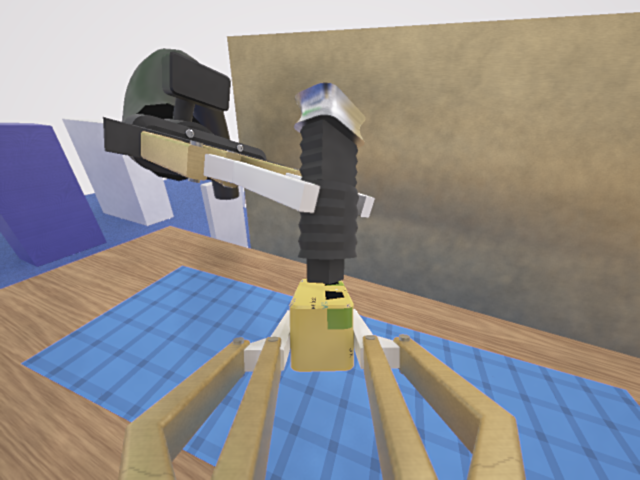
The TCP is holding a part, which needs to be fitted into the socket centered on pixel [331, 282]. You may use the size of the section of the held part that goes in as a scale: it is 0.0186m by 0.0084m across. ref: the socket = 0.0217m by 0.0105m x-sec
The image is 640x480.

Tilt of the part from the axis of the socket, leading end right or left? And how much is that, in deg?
2 degrees left

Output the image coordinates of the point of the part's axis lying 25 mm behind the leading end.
(329, 220)

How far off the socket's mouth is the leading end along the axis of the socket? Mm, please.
14.7 mm

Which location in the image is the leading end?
(328, 280)

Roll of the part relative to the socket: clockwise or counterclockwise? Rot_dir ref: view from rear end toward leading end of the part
Clockwise

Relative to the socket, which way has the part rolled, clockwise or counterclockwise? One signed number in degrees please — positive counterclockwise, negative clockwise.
-36

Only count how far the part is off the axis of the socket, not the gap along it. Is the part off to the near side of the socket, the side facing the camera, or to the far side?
near

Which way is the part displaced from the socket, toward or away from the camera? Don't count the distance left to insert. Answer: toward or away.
toward

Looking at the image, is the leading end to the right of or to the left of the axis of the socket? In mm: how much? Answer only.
1.7 mm left

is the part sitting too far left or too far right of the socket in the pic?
too far left

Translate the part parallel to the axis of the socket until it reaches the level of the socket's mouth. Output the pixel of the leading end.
(328, 315)

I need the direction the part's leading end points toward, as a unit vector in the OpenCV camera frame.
[-0.02, 1.00, 0.06]
